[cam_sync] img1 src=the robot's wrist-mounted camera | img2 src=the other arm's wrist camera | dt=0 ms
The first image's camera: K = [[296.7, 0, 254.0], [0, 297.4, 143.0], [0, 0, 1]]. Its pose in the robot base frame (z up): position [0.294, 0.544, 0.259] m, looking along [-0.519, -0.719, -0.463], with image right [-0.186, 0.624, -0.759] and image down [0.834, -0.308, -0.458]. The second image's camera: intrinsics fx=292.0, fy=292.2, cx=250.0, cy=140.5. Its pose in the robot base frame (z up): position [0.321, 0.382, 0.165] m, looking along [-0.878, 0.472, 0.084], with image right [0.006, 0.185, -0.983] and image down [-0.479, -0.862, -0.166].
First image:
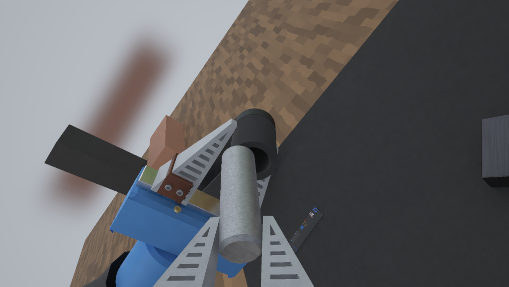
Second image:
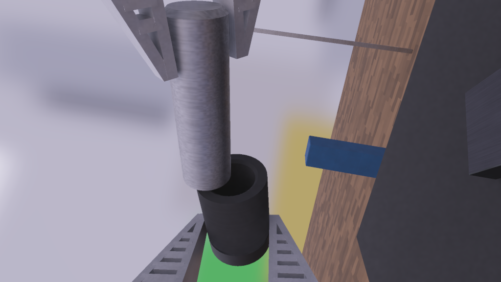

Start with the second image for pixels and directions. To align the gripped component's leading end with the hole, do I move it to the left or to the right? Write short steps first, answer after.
Tip at (207,177), hole at (231,176)
Gap along the axis ≈ 0.8 mm
Pushed straight in, it lands at (207,178)
Its miss has a component of 23.6 px to the left
Scale that way ≈ 2.65 px/mm
Offset = 23.6 / 2.65 = 8.9 mm
So: right
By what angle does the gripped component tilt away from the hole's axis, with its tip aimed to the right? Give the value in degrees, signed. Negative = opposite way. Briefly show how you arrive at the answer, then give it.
Tip at (207,177)
50 mm back along its center line: (197,43)
If it were straight, that would be at (179,44)
The difference has a component of 18.0 px to the right
At about 3.63 px/mm, that's 18.0 / 3.63 = 5.0 mm
Its tail end leans asin(5.0 / 50) = 6° that way, so its tip points to the left
So: -6
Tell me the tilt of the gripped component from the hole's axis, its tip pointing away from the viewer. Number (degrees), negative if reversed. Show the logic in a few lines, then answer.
If it were straight, the gripped component would be seen about 48° from end-on
It's seen about 49° from end-on
Its tail end leans 49 - 48 = 1° away from the viewer, so its tip points toward the viewer
So: -1
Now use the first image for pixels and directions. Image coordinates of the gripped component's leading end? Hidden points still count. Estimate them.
(238,156)
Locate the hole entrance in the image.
(252,162)
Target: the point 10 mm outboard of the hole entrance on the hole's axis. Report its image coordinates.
(252,173)
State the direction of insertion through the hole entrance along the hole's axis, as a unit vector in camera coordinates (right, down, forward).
[0.03, -0.56, 0.83]
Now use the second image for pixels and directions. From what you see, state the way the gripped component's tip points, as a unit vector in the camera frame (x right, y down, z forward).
[-0.03, 0.82, 0.57]
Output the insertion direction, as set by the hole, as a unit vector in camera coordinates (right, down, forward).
[0.07, 0.81, 0.59]
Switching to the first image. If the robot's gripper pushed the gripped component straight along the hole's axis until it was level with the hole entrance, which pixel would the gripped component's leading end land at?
(238,156)
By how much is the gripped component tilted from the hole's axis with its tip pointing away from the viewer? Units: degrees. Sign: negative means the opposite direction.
-1
